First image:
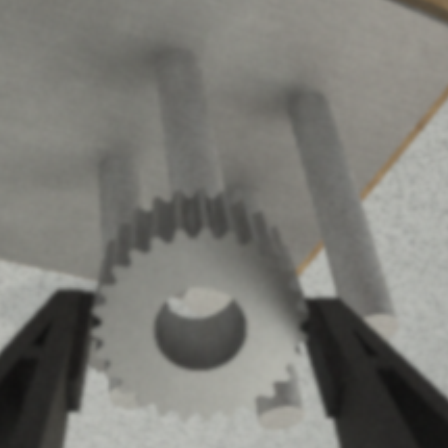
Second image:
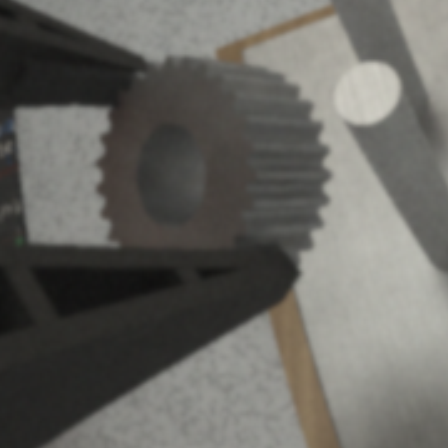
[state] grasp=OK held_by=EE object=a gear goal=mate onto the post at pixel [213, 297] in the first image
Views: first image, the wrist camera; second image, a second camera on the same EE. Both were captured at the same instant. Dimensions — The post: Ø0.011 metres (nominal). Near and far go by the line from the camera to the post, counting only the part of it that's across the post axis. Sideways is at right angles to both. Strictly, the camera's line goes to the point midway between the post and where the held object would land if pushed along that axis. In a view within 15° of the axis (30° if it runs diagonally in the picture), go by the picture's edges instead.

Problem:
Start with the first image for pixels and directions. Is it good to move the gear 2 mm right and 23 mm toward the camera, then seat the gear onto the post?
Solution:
No. That move goes the wrong way. Tilt the gear's rear end 28.6° away from the camera, pivoting on its leading end. Shift the gear 2 mm right and 23 mm away from the camera. Then push it straight on.
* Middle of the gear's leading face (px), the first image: [196, 280]
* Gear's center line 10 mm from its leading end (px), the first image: [198, 308]
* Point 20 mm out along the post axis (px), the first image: [226, 390]
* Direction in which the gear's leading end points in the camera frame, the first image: [0.02, -0.34, 0.94]
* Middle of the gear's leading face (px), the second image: [249, 175]
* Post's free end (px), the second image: [367, 92]
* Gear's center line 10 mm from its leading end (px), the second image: [204, 175]
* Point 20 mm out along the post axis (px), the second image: [333, 23]
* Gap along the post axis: 13 mm
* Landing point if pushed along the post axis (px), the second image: [280, 212]
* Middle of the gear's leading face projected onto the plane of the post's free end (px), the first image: [187, 217]
